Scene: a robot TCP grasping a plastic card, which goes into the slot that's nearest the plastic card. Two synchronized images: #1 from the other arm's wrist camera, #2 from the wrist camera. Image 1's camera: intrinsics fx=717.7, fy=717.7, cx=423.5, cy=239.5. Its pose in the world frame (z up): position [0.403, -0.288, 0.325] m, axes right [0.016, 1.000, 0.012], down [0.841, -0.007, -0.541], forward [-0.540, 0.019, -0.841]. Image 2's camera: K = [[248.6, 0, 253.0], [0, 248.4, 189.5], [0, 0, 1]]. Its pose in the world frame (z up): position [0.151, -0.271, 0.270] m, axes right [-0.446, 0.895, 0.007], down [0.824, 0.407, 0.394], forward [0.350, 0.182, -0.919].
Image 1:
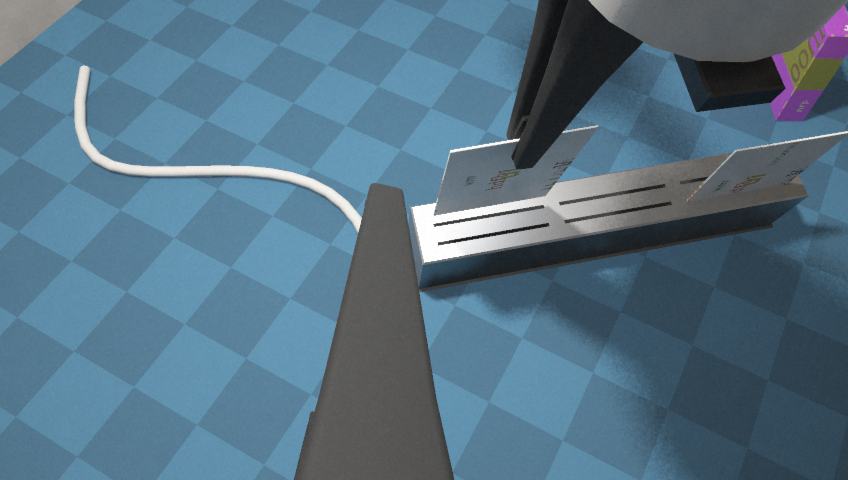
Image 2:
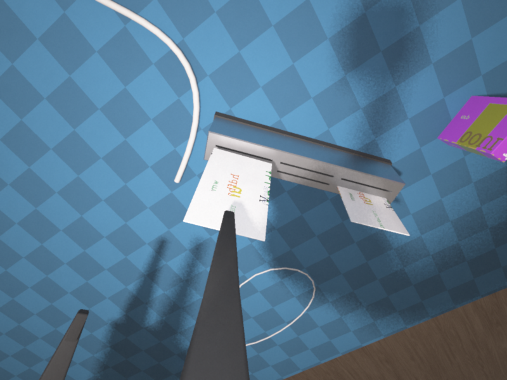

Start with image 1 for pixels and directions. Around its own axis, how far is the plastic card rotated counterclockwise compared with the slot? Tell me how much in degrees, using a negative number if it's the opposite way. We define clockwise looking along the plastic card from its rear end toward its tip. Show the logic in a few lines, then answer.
Across its tip, its midline runs from [436, 214] to [542, 195]
Matched to the slot, that would run from [436, 214] to [542, 195]
So it's rolled about 0°
=> 0
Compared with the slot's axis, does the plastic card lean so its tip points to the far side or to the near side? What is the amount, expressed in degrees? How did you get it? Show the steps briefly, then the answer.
If it were straight, the plastic card would be seen about 25° from end-on
It's seen about 18° from end-on
Its rear end leans 25 - 18 = 7° to the near side, so its tip points to the far side
=> far side, 7°
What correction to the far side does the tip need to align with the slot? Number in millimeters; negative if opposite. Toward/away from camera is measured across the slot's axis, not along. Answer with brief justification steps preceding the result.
Image 1: tip at [489, 205], slot at [489, 215]
Image 2: tip at [243, 156], slot at [244, 153]
Let g be the gap along the axis, d the offset away from image 1's camera, and s the offset to the right in image 1
s ≈ -1.5 mm
In image 1 it looks 4.7 mm out along the axis: 0.41 g + 0.91 d = 4.7
In image 2 it looks 2.8 mm out along the axis: 0.45 g - 0.72 d + 0.53 s = 2.8
Solving: g = 9.4 mm, d = 0.9 mm
=> -0.9
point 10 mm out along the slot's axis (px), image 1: [492, 207]
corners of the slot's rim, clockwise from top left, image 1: [434, 223], [542, 204], [543, 208], [434, 227]
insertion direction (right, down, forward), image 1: [-0.06, 0.36, 0.93]
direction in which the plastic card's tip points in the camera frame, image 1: [-0.06, 0.23, 0.97]
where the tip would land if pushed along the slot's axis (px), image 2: [243, 151]
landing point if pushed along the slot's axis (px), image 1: [486, 213]
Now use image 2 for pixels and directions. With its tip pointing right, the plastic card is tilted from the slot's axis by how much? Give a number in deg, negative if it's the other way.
2
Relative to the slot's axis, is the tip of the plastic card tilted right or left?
right
